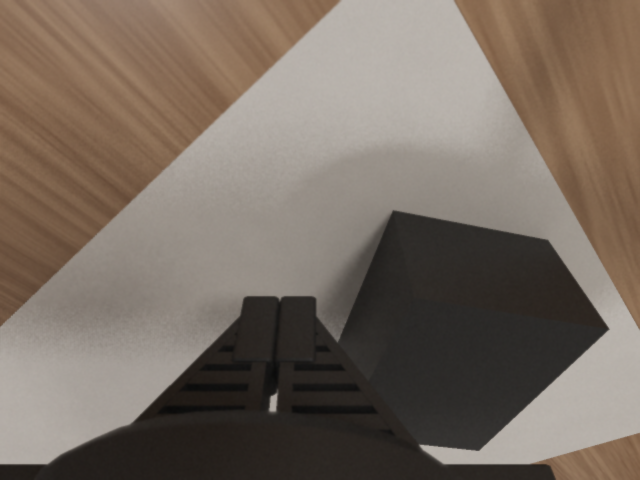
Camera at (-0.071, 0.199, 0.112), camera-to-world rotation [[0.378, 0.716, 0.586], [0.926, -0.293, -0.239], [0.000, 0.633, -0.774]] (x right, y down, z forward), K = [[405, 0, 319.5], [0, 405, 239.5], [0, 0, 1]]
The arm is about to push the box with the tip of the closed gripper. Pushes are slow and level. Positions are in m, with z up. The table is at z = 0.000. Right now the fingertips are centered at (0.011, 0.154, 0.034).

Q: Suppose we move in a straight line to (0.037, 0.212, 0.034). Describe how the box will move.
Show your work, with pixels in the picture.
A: The push goes from (281, 314) to (497, 320).
In the picture, it goes mostly right.
The center of mass is at (439, 341). Projected to the push's height, it's at (449, 374).
The push's line passes above the center of mass.
Pushing right, above the center of mass, turns it clockwise.
Answer: It slides, and turns clockwise by about 45° (seen from above).

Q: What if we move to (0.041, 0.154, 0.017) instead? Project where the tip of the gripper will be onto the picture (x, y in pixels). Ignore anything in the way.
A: (320, 329)

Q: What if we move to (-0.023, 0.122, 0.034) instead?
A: (118, 268)
